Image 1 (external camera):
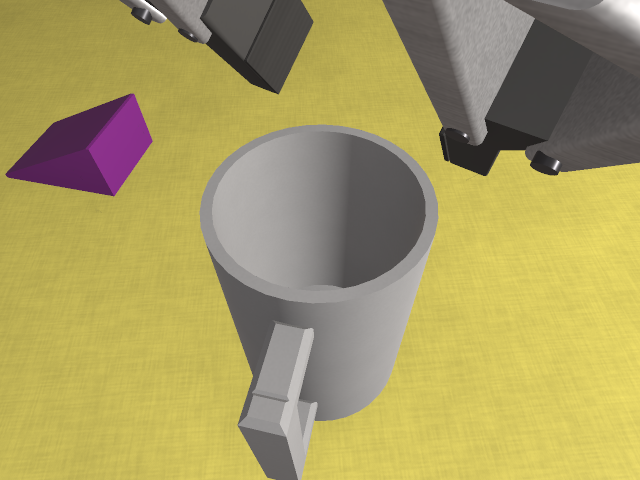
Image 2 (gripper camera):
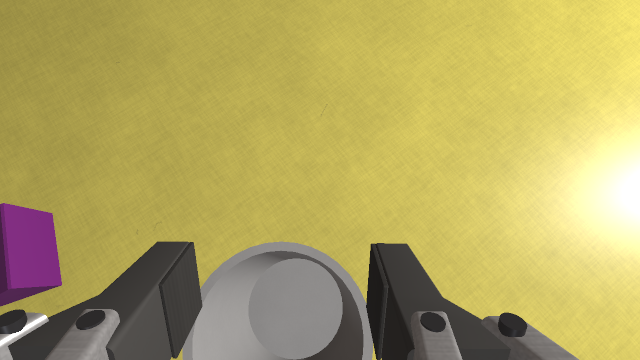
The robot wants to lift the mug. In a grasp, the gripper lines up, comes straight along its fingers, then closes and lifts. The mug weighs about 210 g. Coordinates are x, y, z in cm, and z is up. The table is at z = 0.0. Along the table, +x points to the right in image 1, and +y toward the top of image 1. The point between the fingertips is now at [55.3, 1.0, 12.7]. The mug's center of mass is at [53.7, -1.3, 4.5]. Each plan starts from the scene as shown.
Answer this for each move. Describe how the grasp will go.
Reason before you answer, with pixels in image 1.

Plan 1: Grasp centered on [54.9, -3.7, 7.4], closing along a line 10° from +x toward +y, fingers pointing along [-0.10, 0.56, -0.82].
Open fingertips: [270, 353] and [437, 325]
Their height above the table: 7.4 cm
Way in: a finger hits the mug at [273, 421].
Answer: A finger hits the mug on the way in.

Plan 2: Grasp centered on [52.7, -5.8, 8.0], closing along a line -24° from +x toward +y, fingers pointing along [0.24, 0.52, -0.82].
Open fingertips: [194, 364] and [370, 446]
Their height above the table: 8.0 cm
Way in: clear.
The fingers overlap it by 1.1 cm from their tips.
Width at the pads: 1.5 cm
Once gripped, the pads press on it head-on.
Weight: about 210 g
Center of mass: [316, 311]
The pads can hold that.
Answer: It's held firmly, and lifts cleanly.

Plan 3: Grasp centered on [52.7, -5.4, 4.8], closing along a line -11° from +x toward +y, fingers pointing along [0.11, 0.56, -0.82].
Open fingertips: [210, 406] and [365, 437]
Their height above the table: 4.8 cm
Way in: clear.
The fingers overlap it by 3.9 cm from their tips.
Width at the pads: 1.1 cm
Once gripped, the pads press on it head-on.
Weight: about 210 g
Center of mass: [316, 311]
The pads can hold that.
Answer: It's held firmly, and lifts cleanly.
